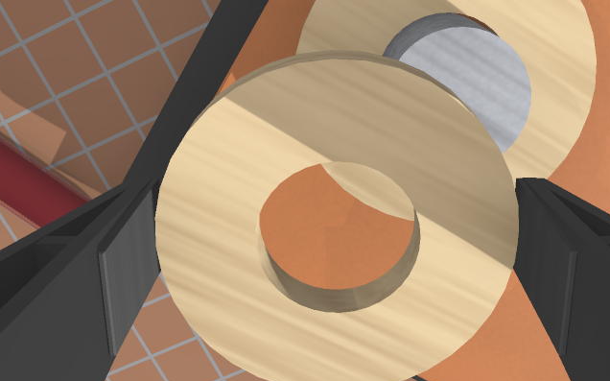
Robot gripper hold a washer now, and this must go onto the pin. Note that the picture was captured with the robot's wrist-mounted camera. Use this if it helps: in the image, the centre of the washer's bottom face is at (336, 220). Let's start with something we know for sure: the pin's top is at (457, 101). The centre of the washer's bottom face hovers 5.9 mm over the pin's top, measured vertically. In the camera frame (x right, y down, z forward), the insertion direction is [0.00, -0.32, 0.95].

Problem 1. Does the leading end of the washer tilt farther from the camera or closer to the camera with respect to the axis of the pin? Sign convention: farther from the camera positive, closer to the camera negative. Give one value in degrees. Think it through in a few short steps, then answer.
If it were straight, the washer would be seen about 22° from end-on
It's seen about 23° from end-on
Its back end leans 23 - 22 = 1° farther from the camera, so its leading end points closer to the camera
Answer: -1
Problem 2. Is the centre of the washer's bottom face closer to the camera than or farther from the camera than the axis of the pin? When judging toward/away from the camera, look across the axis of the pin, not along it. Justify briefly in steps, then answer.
Leading end at (336, 220), pin at (457, 101)
Gap along the axis ≈ 5.9 mm
Pushed straight on, it lands at (337, 205)
Its miss has a component of 69.8 px farther from the camera
Scale that way ≈ 6.44 px/mm
Offset = 69.8 / 6.44 = 10.8 mm
Answer: Farther
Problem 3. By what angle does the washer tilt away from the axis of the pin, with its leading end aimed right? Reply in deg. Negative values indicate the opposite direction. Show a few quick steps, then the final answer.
Leading end at (336, 220)
10 mm back along its center line: (338, 250)
If it were straight, that would be at (336, 248)
The difference has a component of 1.1 px right
At about 7.58 px/mm, that's 1.1 / 7.58 = 0.1 mm
Its back end leans asin(0.1 / 10) = 1° that way, so its leading end points left
Answer: -1
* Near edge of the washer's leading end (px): (286, 57)
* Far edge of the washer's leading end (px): (379, 360)
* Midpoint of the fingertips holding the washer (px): (337, 220)
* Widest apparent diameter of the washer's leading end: 341 px
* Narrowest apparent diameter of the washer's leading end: 314 px
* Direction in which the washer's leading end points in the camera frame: [-0.02, -0.34, 0.94]
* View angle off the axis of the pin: 16°
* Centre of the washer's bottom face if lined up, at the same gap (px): (464, 110)
